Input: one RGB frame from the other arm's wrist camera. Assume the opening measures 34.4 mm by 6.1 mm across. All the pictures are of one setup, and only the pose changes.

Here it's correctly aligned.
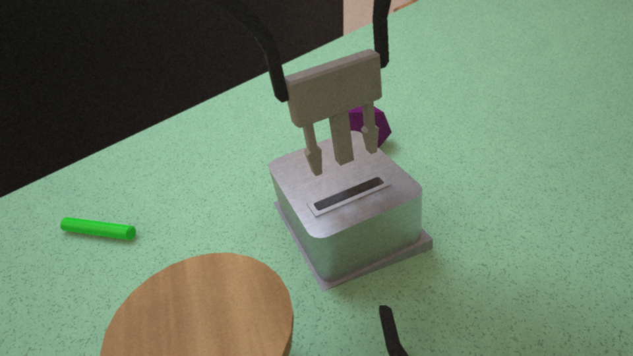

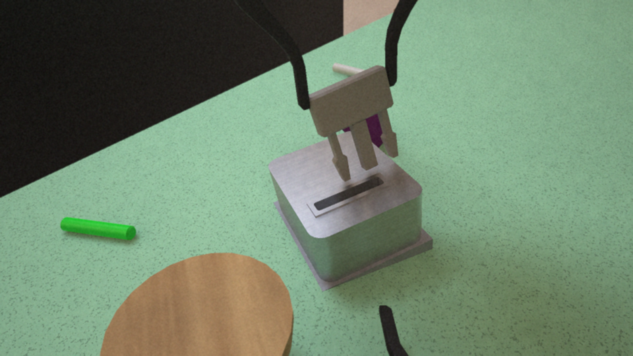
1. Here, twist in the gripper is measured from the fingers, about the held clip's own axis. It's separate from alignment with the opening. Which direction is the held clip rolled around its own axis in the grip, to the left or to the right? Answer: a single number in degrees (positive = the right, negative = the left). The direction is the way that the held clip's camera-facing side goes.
-1
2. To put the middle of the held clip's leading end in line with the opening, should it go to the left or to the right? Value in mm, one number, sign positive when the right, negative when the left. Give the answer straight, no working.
-11.1
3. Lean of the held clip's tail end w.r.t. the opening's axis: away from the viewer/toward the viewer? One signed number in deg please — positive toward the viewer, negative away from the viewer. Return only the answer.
-9
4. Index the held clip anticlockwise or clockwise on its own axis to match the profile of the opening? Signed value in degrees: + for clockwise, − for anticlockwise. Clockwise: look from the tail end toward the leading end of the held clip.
0

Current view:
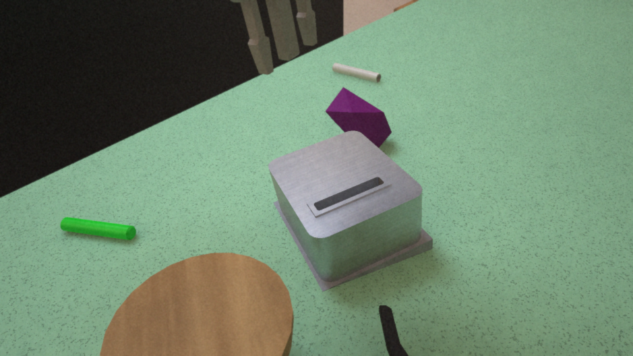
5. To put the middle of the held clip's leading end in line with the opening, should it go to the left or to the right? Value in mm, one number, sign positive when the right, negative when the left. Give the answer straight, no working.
14.7
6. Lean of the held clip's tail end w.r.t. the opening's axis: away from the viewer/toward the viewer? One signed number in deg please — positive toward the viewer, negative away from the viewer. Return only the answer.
1
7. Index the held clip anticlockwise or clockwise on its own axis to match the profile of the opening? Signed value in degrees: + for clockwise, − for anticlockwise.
30

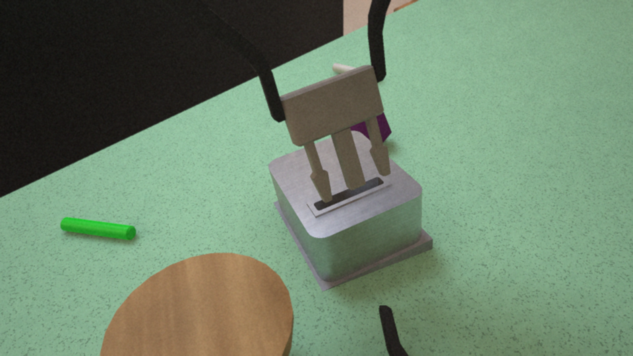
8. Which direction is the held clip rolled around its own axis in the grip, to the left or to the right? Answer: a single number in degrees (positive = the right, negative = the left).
1
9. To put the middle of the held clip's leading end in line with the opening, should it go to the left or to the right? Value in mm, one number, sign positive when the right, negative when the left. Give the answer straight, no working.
-3.5
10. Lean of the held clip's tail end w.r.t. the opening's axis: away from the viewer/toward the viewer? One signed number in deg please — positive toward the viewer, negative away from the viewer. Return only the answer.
-17
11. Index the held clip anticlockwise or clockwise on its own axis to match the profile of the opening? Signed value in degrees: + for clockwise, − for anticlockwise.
0

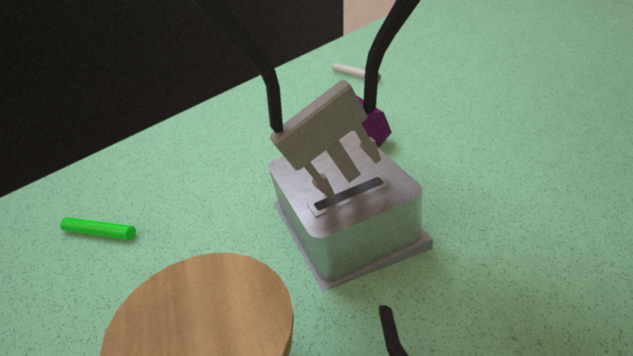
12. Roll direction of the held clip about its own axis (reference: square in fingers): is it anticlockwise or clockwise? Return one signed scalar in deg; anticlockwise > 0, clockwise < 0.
1
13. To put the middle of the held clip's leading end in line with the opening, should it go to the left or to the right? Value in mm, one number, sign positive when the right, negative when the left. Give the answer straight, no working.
-2.8
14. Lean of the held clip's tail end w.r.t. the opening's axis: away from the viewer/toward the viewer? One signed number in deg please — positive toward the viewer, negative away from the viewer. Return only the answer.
10
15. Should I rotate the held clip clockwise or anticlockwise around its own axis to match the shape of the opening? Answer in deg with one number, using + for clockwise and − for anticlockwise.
-1

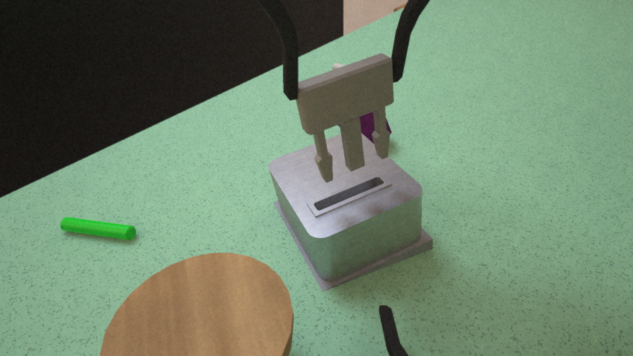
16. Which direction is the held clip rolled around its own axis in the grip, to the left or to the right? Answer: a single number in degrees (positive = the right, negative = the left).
0
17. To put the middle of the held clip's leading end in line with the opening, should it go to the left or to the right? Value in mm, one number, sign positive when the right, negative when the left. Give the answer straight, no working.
-4.2
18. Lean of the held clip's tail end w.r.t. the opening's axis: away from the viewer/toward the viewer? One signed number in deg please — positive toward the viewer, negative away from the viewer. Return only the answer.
1
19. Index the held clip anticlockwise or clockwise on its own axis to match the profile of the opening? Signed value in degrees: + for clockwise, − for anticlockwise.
0
